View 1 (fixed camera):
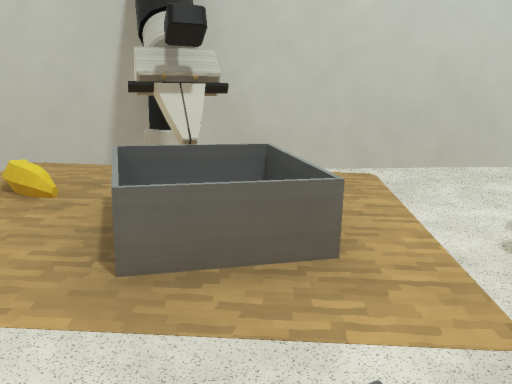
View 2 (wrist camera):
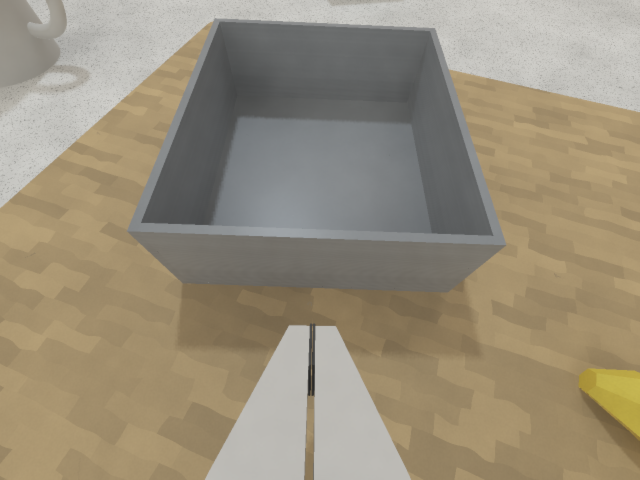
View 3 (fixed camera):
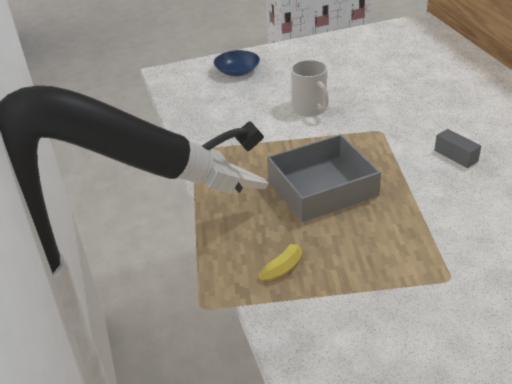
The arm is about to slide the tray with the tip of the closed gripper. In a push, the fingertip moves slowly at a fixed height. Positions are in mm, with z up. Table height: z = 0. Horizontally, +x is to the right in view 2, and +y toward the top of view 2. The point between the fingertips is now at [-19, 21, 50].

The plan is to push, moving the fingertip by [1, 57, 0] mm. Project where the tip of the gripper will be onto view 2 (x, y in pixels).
[317, 200]

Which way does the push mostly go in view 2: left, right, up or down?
up

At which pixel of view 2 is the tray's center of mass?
[320, 153]

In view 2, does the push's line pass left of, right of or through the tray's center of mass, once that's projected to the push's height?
Through it

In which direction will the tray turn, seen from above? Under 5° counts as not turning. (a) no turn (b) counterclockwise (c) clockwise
a
